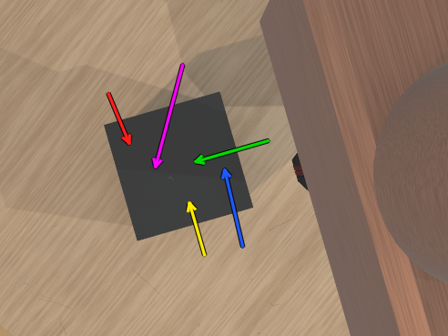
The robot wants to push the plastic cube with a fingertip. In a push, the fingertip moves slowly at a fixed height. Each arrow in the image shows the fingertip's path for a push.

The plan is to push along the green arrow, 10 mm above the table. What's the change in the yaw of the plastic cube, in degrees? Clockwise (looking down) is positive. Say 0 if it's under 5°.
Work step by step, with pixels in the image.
The push goes from [268, 140] to [195, 161].
In the image, it goes mostly left.
The center of mass is at [179, 166].
The push's line passes through the center of mass.
Pushing left, through the center of mass, slides it with almost no turn.
Answer: 0
